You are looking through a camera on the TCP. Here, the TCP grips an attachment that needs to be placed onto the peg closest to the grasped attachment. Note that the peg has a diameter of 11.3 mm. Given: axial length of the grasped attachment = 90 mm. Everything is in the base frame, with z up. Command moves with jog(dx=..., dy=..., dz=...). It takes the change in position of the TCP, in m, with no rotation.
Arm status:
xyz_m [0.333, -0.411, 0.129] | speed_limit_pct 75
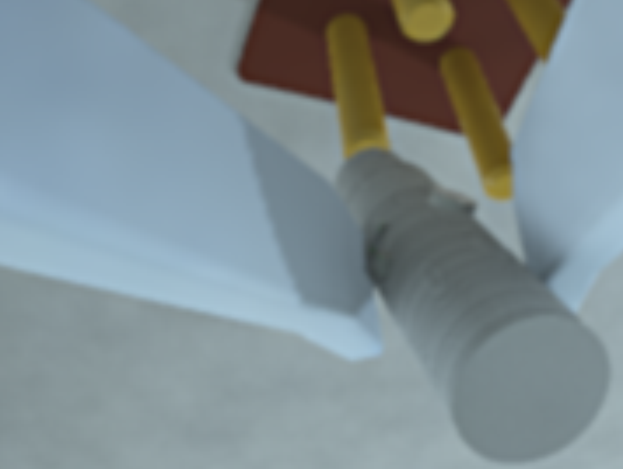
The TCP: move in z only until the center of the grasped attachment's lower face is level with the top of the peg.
jog(dx=0.000, dy=0.000, dz=-0.014)
